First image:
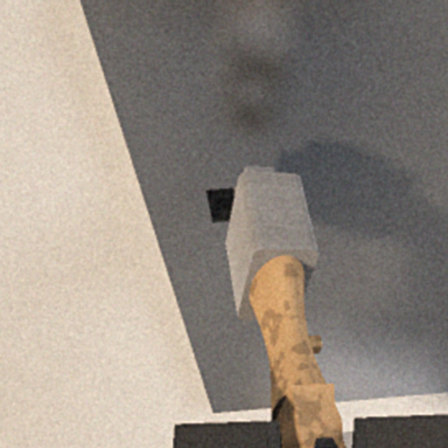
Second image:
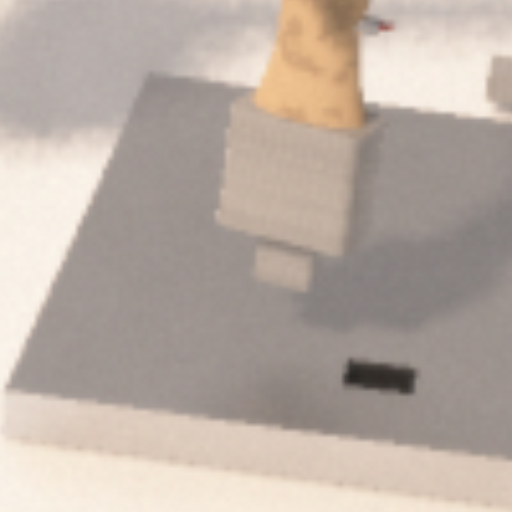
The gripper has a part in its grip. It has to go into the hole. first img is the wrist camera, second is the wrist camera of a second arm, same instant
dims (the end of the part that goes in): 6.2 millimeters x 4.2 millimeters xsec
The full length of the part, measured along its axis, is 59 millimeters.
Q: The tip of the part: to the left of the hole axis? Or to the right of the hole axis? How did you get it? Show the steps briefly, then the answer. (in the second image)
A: Tip at [287, 279], hole at [380, 376]
Gap along the axis ≈ 7.0 mm
Pushed straight in, it lands at [281, 336]
Its miss has a component of 102.2 px to the left
Scale that way ≈ 9.37 px/mm
Offset = 102.2 / 9.37 = 10.9 mm
Answer: Left

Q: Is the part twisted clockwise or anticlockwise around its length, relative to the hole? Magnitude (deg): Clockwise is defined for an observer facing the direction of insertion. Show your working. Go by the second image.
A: Across its tip, its midline runs from [261, 271] to [314, 286]
Matched to the hole, that would run from [259, 274] to [316, 283]
So it's rolled about 15° clockwise
Answer: Clockwise, 15 deg

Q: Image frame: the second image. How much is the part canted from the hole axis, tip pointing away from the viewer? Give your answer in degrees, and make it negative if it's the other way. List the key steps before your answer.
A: If it were straight, the part would be seen about 61° from end-on
It's seen about 67° from end-on
Its rear end leans 67 - 61 = 6° away from the viewer, so its tip points toward the viewer
Answer: -6

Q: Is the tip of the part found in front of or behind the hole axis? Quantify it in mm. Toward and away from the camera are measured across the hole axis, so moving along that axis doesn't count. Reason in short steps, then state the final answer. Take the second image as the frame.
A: The second image: tip at [287, 279], hole at [380, 376]
The first image: tip at [255, 181], hole at [225, 205]
Let g be the gap along the axis, d the offset away from the second image's camera, and s the offset to the right in the second image
s ≈ -10.9 mm
In the second image it looks 9.2 mm out along the axis: 0.86 g + 0.51 d + 0.01 s = 9.2
In the first image it looks 4.5 mm across the axis (right is positive): 0.99 d + 0.17 s = 4.5
Solving: g = 7.0 mm, d = 6.4 mm
Answer: Behind, 6.4 mm

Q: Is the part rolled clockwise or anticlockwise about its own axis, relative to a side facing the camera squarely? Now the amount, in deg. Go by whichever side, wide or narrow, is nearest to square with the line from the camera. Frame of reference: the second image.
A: Hard to tell from this view: somewhere between 55 deg clockwise and 14 deg clockwise. A closer look or another angle would help.

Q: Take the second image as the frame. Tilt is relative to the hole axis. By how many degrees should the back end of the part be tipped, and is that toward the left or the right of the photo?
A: 2°, toward the left.

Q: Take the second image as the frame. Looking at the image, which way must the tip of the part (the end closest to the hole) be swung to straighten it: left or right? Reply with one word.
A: right
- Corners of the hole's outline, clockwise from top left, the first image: [207, 191], [238, 188], [243, 219], [213, 221]
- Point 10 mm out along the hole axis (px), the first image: [227, 252]
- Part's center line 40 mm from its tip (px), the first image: [303, 425]
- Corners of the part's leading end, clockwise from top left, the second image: [253, 278], [268, 265], [321, 279], [306, 292]
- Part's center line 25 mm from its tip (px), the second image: [316, 59]
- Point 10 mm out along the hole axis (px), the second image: [389, 294]
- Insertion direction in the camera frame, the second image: [-0.11, 0.91, 0.39]
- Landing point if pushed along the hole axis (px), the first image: [253, 148]

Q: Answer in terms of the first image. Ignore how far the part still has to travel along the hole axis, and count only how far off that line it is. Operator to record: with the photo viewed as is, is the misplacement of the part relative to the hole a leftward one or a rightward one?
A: Rightward

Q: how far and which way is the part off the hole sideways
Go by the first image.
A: 4.8 mm right

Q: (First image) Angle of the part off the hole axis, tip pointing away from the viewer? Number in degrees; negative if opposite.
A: -1
